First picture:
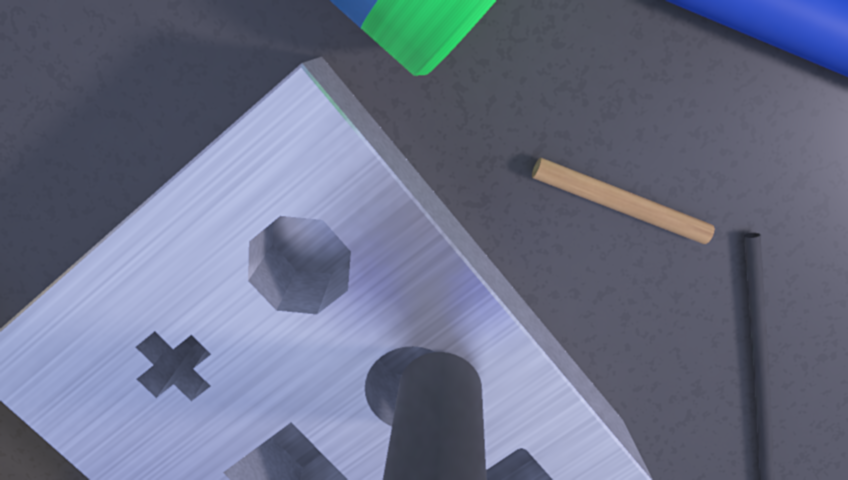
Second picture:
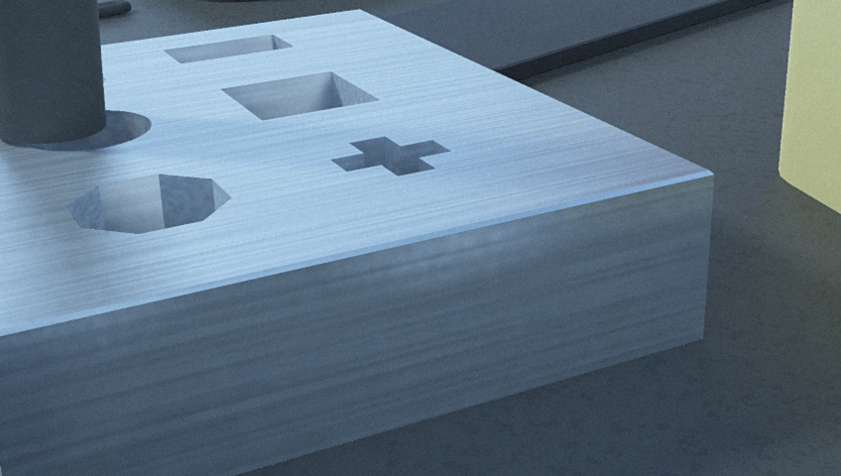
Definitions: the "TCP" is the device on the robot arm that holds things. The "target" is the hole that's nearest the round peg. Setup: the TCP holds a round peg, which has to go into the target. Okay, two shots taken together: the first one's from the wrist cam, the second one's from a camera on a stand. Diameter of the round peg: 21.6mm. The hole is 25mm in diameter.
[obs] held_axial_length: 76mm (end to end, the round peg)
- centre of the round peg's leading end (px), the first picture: (440, 389)
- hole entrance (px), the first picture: (412, 389)
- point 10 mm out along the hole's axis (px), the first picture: (411, 410)
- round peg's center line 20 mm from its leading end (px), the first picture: (437, 434)
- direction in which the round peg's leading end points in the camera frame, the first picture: [0.07, -0.32, 0.95]
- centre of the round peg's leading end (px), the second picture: (48, 125)
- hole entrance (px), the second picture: (85, 129)
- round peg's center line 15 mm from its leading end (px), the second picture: (41, 49)
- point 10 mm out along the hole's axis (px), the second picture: (78, 79)
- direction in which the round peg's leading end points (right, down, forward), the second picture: [-0.03, 0.92, 0.40]
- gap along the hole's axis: 0.8 mm
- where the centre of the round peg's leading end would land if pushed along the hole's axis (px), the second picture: (49, 129)
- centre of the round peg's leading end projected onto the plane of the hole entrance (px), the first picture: (440, 387)

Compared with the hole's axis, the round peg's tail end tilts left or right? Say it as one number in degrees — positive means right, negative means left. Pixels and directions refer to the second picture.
+3

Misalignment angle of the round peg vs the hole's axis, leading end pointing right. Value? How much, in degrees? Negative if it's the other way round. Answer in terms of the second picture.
-3

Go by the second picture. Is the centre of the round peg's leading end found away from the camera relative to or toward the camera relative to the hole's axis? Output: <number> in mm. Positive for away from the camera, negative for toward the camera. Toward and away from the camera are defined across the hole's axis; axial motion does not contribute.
+3.0

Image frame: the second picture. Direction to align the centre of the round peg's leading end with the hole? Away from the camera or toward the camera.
toward
